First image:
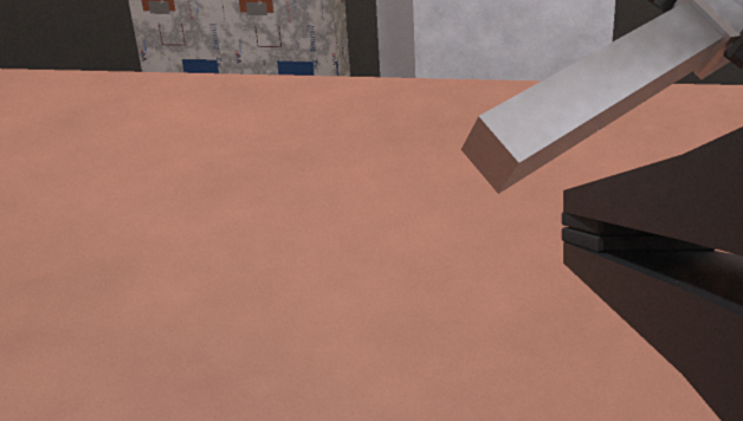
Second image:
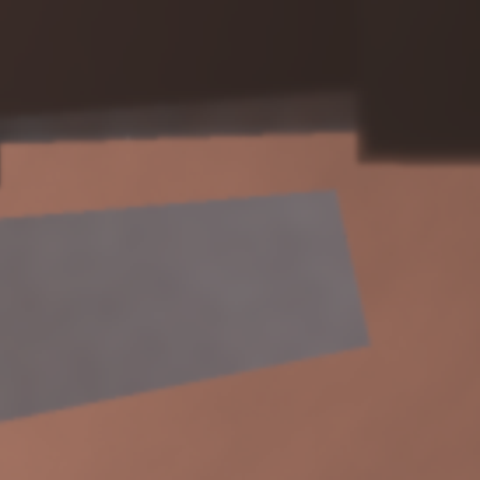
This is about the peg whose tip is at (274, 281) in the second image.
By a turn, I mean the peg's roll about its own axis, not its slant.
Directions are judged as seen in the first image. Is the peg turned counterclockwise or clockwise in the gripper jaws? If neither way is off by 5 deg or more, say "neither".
Clockwise
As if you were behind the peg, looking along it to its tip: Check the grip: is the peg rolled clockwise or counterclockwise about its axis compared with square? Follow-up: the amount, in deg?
11.7 deg counterclockwise
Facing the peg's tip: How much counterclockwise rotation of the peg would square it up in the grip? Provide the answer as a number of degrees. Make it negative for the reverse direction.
11.7
